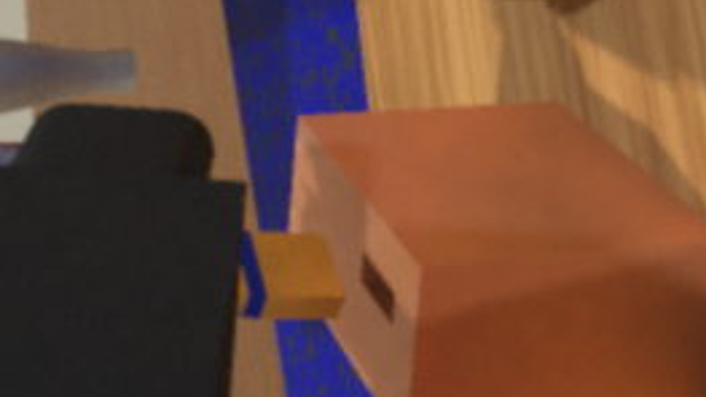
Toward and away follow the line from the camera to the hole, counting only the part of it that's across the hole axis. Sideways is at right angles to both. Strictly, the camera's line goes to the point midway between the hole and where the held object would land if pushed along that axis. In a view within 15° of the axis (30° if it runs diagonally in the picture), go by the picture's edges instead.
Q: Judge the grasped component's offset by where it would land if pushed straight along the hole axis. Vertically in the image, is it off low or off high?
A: High
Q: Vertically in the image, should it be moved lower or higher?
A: Lower
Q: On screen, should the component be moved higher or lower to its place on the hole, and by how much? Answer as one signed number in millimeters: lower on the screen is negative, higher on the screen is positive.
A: -1.9 mm
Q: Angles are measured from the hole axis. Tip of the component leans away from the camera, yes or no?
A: Yes
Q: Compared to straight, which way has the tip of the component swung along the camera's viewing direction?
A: Away from the camera
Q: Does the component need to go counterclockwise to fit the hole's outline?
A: Yes
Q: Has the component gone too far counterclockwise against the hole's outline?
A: No
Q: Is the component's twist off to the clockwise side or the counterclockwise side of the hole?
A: clockwise
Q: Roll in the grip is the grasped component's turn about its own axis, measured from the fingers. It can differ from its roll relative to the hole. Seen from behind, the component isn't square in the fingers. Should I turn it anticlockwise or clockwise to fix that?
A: anticlockwise
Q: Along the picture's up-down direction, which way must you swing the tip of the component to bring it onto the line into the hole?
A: Upward
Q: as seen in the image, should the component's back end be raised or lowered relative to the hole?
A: it should be lowered.
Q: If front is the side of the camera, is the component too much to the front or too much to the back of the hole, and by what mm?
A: Too much to the back, 3.2 mm.
